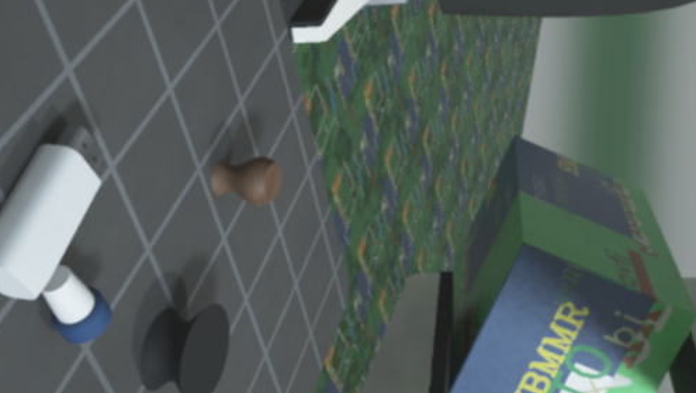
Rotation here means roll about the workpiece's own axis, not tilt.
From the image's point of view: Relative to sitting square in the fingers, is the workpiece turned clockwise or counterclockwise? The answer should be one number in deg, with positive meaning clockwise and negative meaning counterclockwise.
24
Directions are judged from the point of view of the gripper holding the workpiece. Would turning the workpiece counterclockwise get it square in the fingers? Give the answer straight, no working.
Yes
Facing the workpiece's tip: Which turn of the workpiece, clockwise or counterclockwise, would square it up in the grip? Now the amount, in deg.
Clockwise, 24°
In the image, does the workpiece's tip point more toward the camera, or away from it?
Away
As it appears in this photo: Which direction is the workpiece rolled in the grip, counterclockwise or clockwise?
Clockwise
